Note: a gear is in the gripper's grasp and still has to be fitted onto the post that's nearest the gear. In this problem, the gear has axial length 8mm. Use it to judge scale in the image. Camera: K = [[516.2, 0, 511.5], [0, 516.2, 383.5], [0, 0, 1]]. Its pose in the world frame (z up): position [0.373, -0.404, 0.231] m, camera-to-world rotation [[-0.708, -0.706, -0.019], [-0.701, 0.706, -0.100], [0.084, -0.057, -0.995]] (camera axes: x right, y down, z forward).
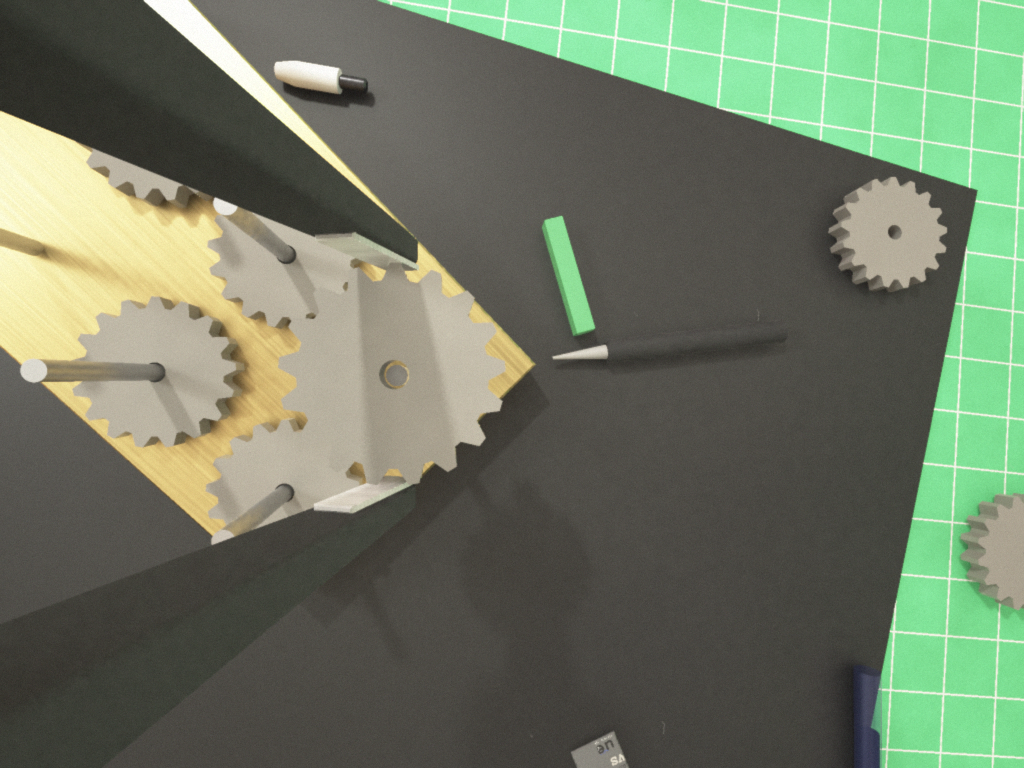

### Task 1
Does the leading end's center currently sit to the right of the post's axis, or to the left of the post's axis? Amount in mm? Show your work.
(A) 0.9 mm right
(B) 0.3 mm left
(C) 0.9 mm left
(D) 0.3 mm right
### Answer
Leading end at [398, 374], post at [396, 375]
Gap along the axis ≈ 7.4 mm
Pushed straight on, it lands at [400, 374]
Its miss has a component of 3.5 px to the right
Scale that way ≈ 4.11 px/mm
Offset = 3.5 / 4.11 = 0.9 mm
=> A
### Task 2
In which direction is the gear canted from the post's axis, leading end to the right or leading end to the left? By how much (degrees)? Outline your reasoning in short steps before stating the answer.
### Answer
Leading end at [398, 374]
10 mm back along its center line: [393, 374]
If it were straight, that would be at [395, 374]
The difference has a component of 2.5 px to the left
At about 4.76 px/mm, that's 2.5 / 4.76 = 0.5 mm
Its back end leans asin(0.5 / 10) = 3° that way, so its leading end points to the right
=> Right, 3°
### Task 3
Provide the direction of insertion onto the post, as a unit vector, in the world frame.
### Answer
[0.10, 0.00, -1.00]
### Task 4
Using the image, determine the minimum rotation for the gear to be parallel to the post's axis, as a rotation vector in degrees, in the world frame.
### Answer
[2, -2, 0]
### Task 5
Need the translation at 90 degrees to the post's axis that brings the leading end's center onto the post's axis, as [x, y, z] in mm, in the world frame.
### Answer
[0.5, 0.7, 0.0]
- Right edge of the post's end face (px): [407, 375]
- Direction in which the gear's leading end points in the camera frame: [-0.10, -0.02, 0.99]
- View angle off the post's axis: 4°
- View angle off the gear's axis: 7°
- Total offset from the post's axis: 0.9 mm
